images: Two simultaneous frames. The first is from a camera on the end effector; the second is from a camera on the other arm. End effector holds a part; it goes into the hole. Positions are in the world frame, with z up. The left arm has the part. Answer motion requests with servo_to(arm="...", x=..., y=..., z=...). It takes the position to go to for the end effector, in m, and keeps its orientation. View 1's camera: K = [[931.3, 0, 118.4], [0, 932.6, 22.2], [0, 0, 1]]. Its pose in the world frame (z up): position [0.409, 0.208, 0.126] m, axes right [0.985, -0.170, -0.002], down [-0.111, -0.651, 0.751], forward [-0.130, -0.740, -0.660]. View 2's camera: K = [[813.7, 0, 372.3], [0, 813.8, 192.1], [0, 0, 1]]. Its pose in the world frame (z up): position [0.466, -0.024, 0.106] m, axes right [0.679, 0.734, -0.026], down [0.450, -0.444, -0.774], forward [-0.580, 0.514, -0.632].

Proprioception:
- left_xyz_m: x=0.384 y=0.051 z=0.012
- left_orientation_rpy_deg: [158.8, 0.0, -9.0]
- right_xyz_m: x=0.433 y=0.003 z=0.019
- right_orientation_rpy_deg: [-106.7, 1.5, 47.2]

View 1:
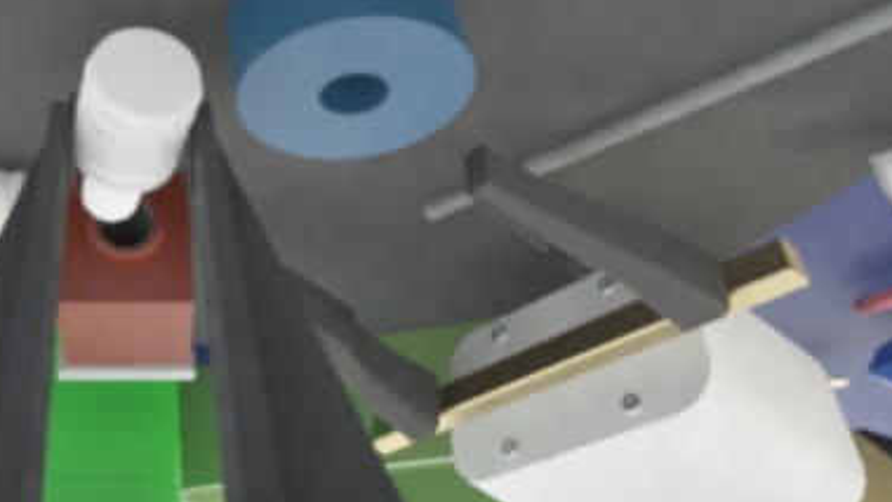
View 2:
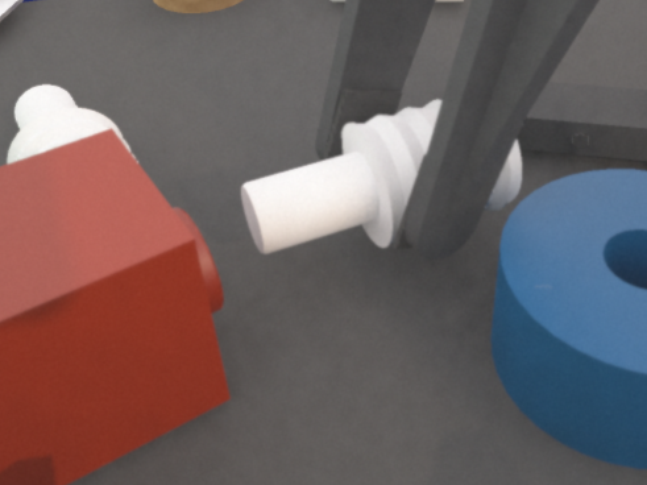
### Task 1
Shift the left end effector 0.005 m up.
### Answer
servo_to(arm="left", x=0.384, y=0.051, z=0.017)
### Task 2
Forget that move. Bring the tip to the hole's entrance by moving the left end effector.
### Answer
servo_to(arm="left", x=0.386, y=0.039, z=0.012)
